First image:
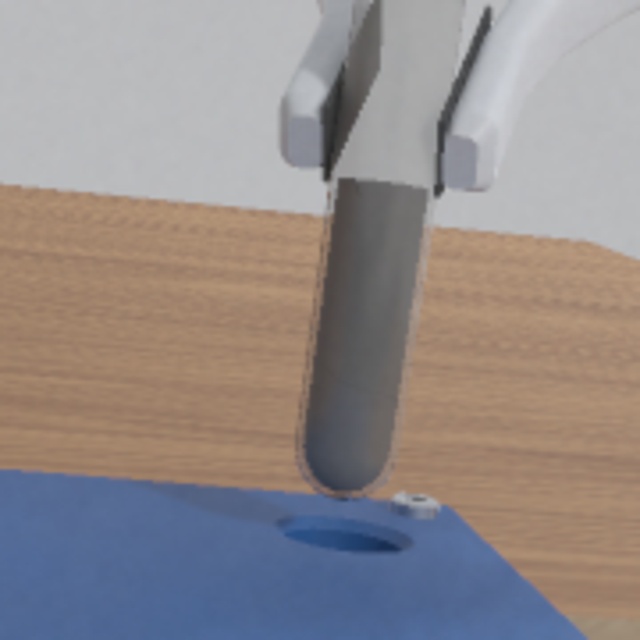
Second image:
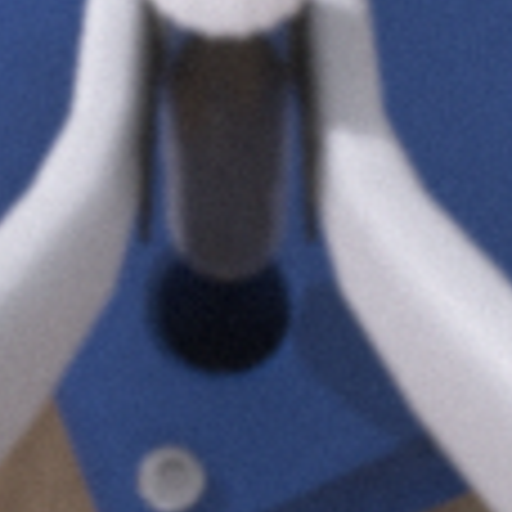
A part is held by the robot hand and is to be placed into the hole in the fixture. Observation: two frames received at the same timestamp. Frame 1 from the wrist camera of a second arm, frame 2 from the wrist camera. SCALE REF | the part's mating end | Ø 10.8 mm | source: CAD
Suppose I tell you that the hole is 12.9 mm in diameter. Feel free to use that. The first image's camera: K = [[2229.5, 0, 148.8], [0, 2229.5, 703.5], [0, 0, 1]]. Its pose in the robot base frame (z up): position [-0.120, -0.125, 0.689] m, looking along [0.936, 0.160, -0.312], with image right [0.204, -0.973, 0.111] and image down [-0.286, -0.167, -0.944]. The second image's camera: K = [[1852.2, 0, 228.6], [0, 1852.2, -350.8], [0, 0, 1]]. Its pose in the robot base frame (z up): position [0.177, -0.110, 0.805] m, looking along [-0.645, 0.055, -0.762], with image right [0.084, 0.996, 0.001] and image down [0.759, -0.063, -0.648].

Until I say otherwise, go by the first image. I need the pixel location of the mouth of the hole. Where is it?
(343, 534)

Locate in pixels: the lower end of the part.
(339, 498)

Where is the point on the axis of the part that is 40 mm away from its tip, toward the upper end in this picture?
(395, 103)

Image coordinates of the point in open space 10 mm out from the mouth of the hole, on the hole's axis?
(356, 442)

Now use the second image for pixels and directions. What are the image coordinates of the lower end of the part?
(227, 239)

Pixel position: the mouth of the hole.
(224, 301)

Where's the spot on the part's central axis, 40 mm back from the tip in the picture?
(228, 26)

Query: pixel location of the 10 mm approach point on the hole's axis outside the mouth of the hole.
(224, 258)

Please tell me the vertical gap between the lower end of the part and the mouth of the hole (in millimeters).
4.7 mm

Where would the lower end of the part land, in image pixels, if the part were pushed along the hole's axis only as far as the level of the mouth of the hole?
(227, 259)

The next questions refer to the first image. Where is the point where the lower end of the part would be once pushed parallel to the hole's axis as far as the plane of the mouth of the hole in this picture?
(333, 541)

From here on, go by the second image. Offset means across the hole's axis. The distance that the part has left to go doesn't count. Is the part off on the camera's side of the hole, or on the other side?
the other side
